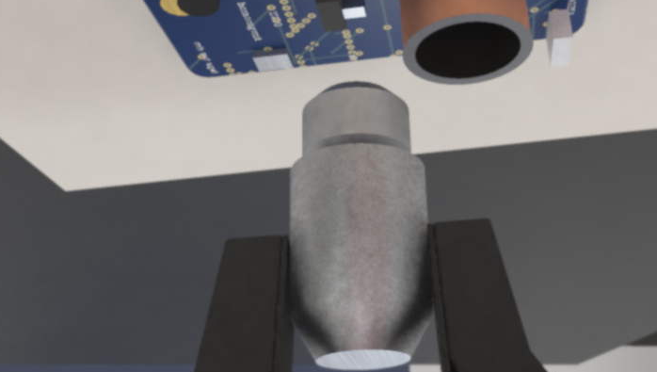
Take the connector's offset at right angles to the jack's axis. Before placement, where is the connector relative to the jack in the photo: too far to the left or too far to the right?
It's too far to the left.
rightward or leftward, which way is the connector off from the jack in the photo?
leftward
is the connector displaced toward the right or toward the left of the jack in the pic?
toward the left
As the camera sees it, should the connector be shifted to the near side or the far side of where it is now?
the far side
